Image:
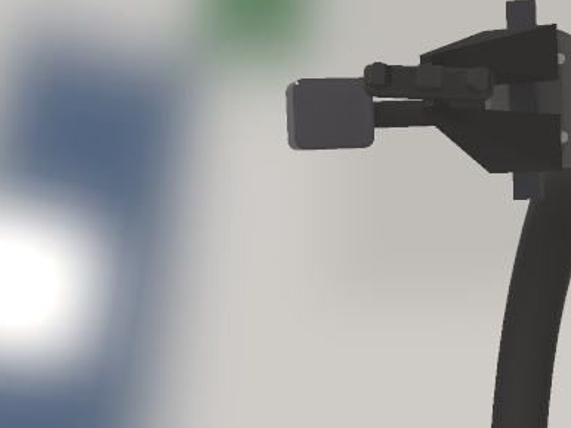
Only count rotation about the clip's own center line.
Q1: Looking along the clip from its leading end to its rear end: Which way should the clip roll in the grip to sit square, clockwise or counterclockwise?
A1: Counterclockwise
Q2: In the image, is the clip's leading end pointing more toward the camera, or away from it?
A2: Toward
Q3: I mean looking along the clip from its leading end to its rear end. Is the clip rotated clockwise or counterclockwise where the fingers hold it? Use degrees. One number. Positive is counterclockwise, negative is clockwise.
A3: -6
